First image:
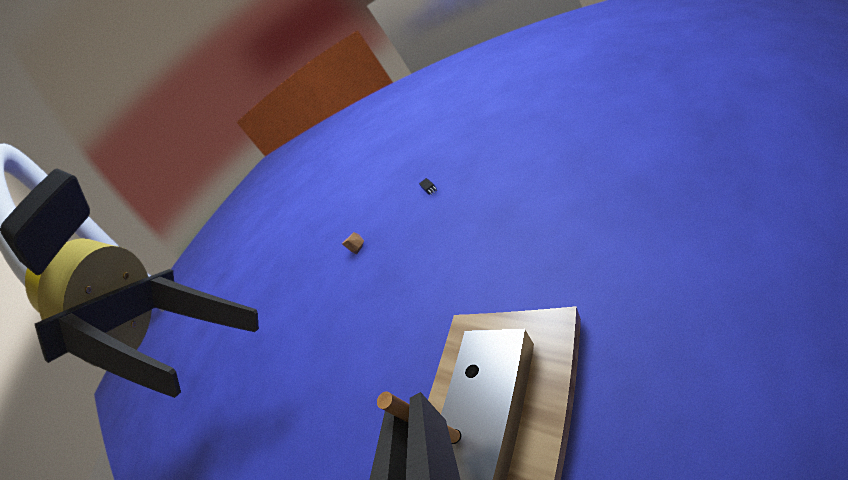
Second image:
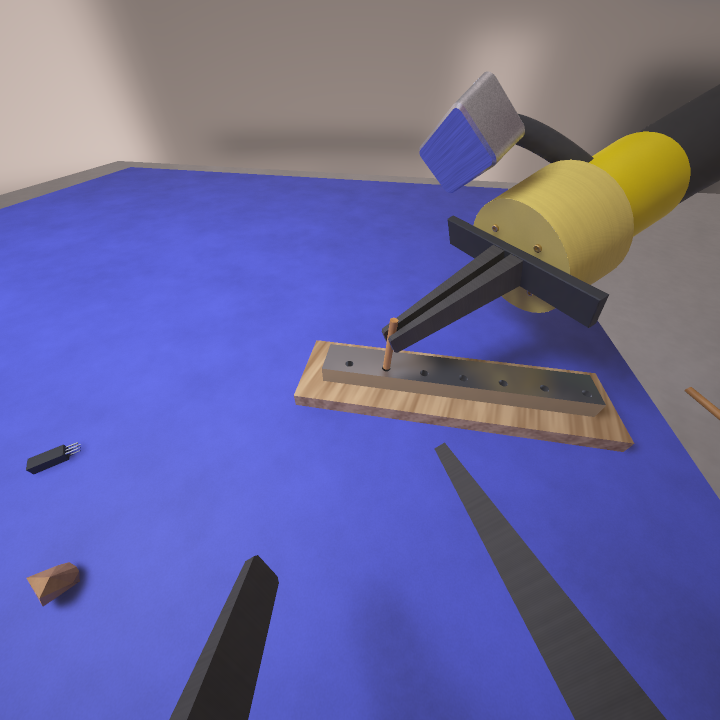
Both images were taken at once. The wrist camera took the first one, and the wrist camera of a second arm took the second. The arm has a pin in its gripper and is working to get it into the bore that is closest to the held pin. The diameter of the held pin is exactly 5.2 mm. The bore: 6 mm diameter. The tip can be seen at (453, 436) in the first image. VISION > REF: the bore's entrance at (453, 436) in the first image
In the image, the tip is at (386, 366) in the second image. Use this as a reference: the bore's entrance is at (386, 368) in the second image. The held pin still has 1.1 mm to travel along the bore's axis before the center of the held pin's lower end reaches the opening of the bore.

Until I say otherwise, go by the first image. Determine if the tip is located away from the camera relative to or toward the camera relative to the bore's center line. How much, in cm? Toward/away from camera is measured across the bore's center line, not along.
0.0 cm
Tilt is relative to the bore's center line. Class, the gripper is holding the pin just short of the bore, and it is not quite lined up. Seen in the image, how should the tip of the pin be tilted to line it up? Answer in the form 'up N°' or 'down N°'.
down 2°
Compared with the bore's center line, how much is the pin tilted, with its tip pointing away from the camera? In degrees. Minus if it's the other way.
+1
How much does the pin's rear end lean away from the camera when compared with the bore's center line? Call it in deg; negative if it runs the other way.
-1
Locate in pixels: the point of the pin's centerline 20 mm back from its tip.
(425, 422)
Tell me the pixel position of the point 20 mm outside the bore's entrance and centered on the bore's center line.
(426, 420)
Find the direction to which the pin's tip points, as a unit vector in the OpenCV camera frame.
[0.51, 0.64, 0.58]
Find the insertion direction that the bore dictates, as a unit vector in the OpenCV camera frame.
[0.50, 0.67, 0.55]
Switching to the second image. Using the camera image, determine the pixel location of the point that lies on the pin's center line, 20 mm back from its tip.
(389, 346)
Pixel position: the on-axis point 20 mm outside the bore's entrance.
(388, 348)
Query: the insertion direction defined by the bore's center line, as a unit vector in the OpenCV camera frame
[-0.01, 0.71, 0.70]
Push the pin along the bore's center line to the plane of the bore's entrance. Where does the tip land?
(386, 368)
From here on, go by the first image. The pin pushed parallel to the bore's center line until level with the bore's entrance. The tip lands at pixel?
(454, 437)
